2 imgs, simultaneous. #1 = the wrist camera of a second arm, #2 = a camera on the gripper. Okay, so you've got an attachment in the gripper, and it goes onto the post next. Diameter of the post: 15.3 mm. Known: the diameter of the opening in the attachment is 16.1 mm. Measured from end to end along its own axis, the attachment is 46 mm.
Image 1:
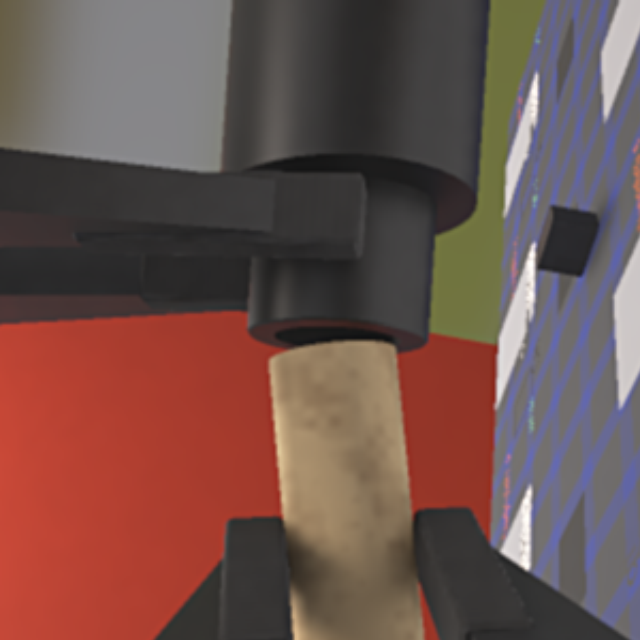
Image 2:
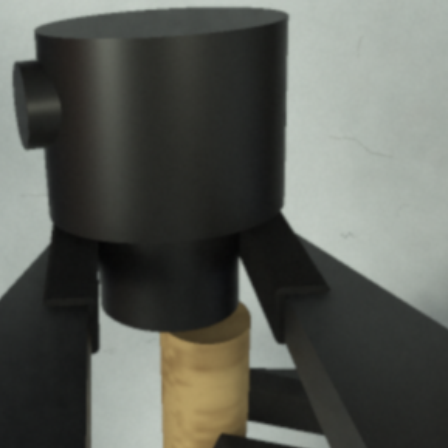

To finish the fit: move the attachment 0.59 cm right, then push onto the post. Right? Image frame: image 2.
Not yet. Swing the attachment's rear end 9° toward the camera, pivoting on its leading end. Then make that move, and push it straight on.
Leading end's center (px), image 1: [337, 339]
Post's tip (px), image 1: [332, 356]
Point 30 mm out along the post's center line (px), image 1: [309, 116]
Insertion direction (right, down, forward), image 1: [0.09, 0.99, -0.07]
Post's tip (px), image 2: [204, 316]
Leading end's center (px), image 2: [169, 301]
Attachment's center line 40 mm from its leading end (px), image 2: [162, 62]
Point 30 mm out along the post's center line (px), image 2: [205, 155]
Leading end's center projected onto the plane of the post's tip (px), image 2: [169, 316]
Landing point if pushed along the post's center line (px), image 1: [339, 364]
